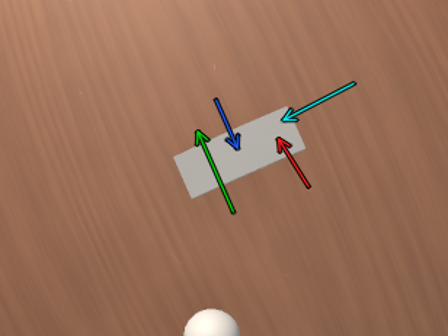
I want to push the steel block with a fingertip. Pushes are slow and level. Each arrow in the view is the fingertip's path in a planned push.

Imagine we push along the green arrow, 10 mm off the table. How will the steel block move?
It slides, and turns clockwise by about 55° (seen from above).

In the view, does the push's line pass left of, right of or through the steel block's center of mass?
Left of it

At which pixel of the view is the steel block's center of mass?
(239, 153)

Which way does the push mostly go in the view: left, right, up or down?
up
